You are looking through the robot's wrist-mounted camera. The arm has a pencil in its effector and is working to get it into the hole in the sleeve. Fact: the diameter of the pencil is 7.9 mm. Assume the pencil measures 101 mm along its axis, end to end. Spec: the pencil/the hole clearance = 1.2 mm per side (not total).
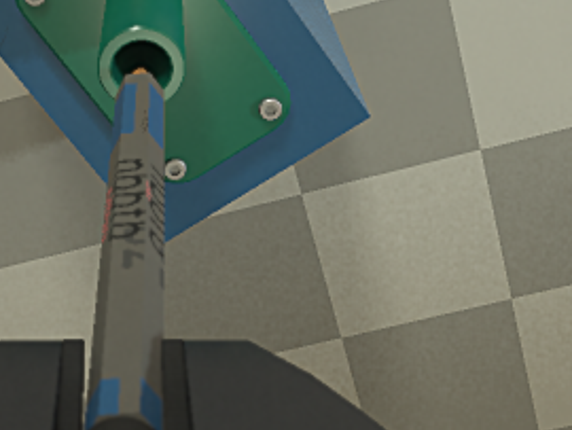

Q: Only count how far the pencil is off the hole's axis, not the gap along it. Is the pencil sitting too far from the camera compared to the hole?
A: No
